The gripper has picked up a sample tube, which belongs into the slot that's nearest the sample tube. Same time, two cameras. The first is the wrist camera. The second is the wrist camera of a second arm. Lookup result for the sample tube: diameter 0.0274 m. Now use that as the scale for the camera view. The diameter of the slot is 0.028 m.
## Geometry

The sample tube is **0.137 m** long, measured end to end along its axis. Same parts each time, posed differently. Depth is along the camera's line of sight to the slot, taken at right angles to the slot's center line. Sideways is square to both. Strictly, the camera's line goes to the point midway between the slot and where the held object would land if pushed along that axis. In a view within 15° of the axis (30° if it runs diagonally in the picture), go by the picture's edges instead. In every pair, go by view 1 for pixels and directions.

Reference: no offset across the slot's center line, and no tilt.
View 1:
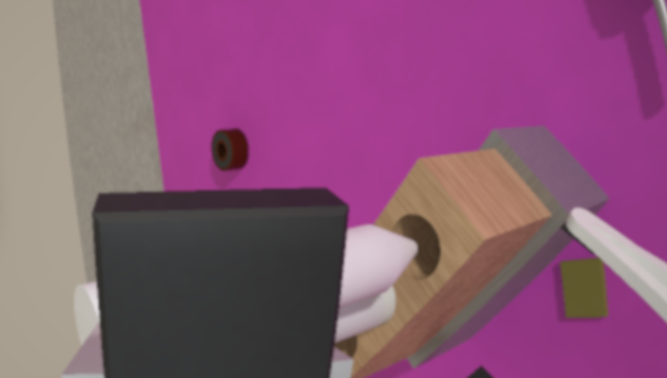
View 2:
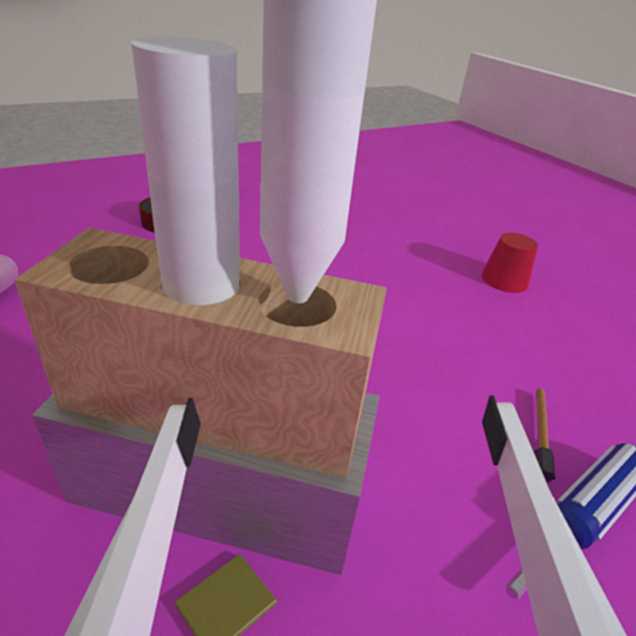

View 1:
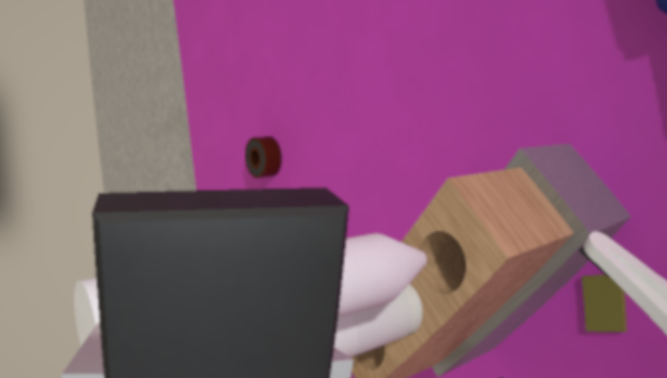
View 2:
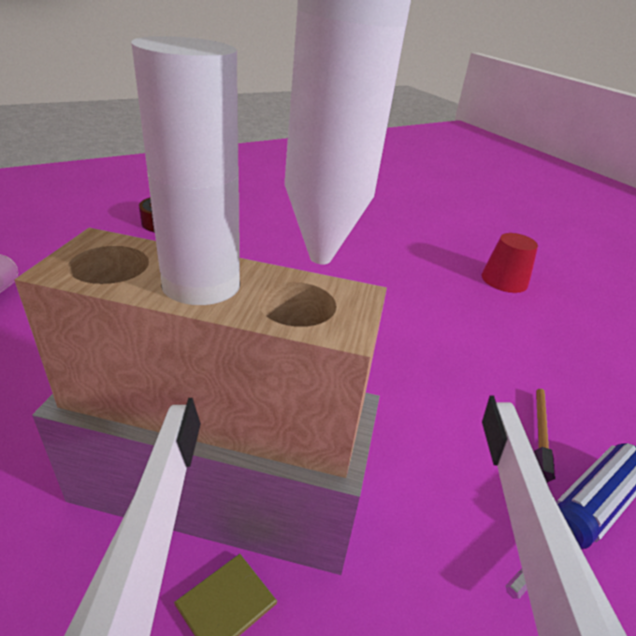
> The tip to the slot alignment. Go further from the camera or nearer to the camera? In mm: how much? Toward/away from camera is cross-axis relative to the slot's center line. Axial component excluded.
5.2 mm further

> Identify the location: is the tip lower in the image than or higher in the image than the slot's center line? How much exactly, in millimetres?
3.9 mm higher

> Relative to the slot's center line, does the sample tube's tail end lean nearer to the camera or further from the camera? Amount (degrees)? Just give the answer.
1 deg nearer

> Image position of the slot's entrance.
x=441, y=262

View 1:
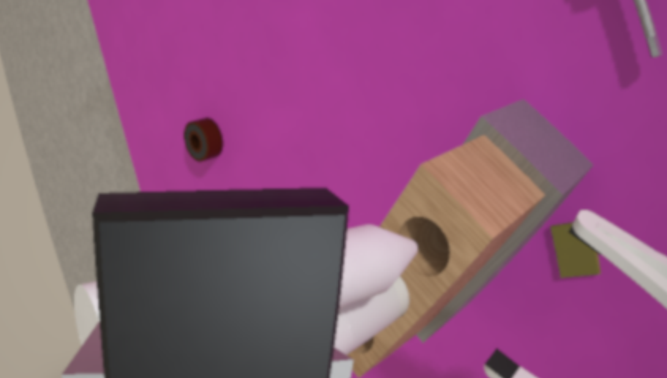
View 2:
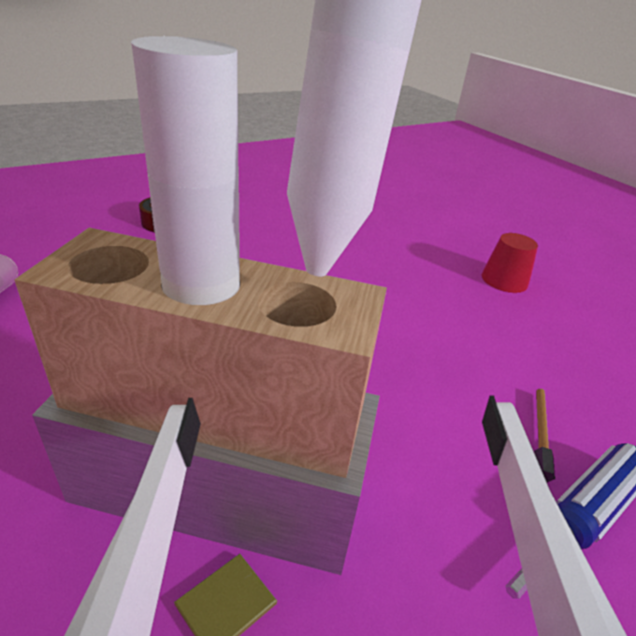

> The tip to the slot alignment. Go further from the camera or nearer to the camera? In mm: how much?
5.0 mm further

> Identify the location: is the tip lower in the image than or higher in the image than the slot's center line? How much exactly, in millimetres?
2.4 mm higher

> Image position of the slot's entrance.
x=423, y=246

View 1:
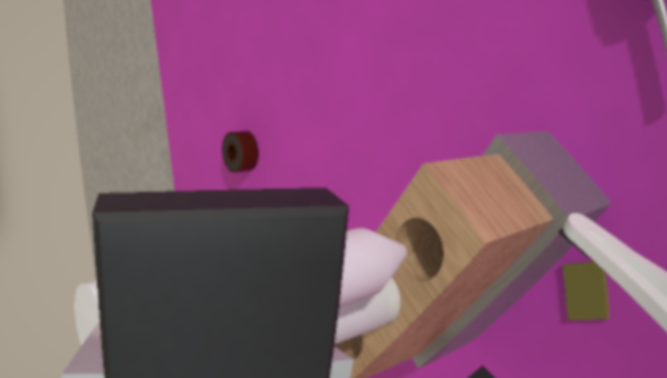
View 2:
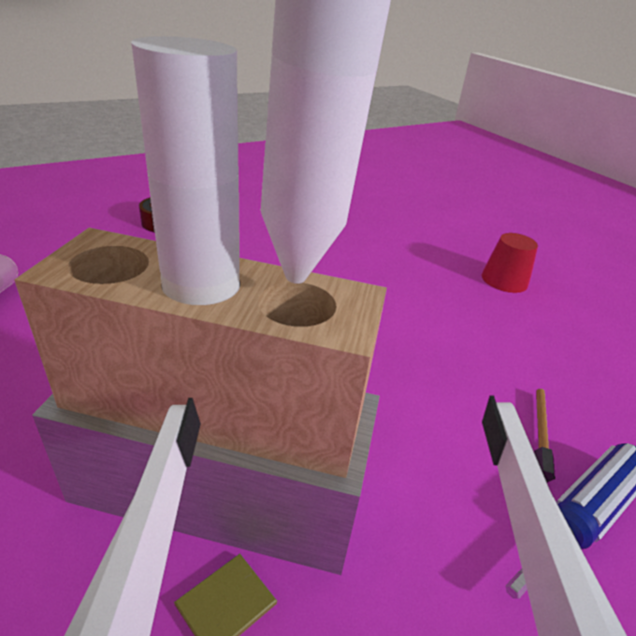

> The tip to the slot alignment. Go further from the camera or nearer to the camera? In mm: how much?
2.8 mm nearer

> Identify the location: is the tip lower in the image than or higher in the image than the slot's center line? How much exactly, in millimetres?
1.2 mm higher

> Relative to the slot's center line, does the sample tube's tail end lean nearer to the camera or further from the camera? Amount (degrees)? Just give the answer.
4 deg nearer

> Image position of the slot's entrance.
x=418, y=249

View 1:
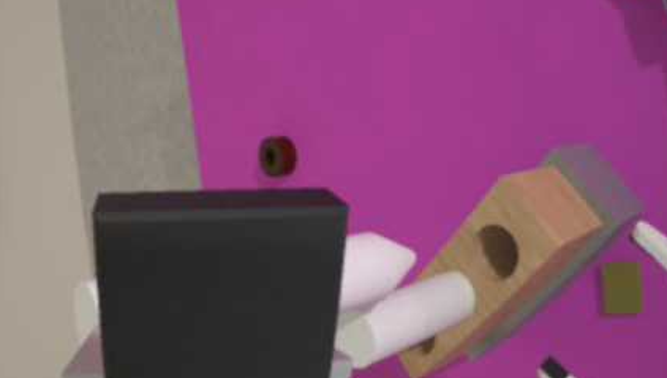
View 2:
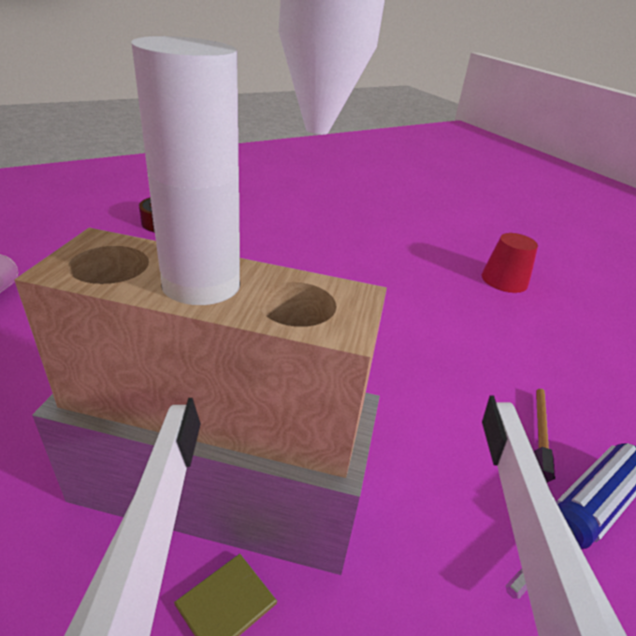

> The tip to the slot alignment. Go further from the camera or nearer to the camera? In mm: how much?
5.5 mm nearer

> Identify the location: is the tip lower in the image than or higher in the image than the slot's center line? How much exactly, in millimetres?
10.9 mm higher

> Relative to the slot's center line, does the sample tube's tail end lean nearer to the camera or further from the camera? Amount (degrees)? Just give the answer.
1 deg nearer

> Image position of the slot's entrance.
x=494, y=253

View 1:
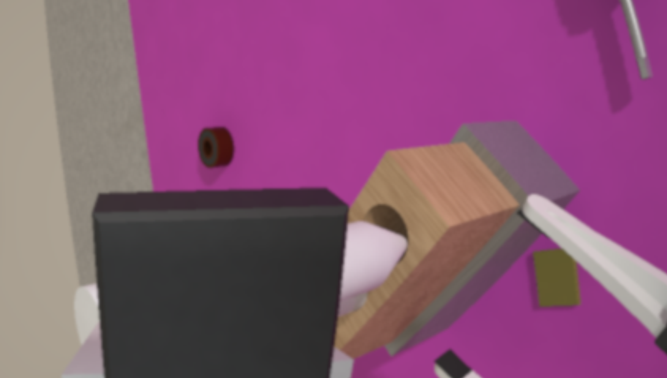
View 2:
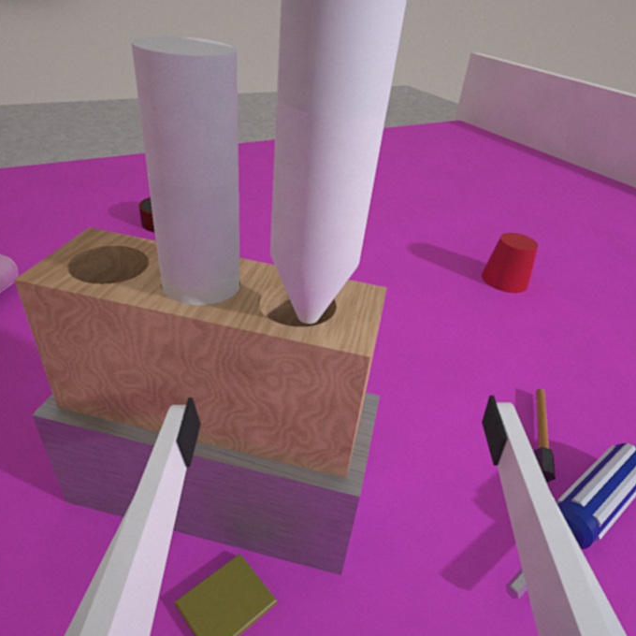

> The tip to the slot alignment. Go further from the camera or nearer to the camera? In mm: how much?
9.9 mm further

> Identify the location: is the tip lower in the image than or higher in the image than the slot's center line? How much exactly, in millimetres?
5.3 mm lower

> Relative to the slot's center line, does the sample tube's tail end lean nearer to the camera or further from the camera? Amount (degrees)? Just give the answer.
2 deg nearer

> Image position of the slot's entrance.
x=384, y=235
